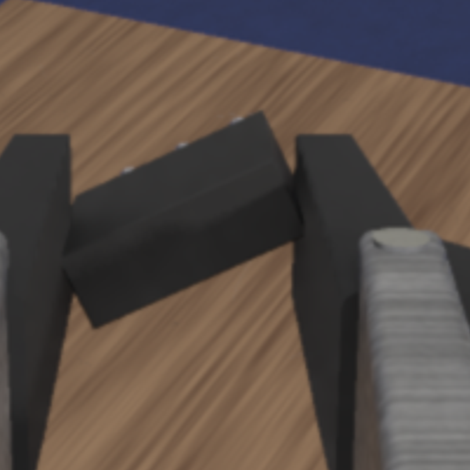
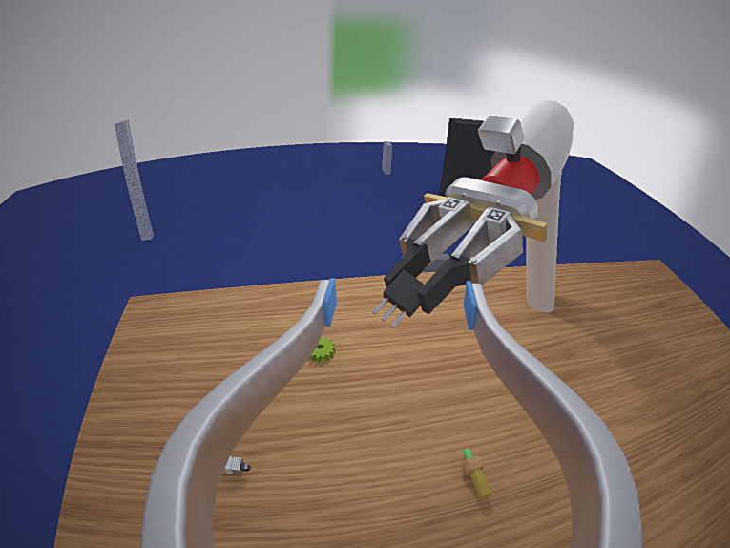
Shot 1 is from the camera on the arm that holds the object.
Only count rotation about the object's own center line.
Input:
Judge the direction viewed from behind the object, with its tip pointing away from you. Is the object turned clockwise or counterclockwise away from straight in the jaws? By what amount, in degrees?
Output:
counterclockwise, 26°

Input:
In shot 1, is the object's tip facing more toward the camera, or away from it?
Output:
away

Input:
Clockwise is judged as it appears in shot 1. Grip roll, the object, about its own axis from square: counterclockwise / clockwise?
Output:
counterclockwise

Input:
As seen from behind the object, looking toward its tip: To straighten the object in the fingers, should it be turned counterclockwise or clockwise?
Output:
clockwise

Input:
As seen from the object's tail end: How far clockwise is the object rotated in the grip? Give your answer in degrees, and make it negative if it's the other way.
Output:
-26
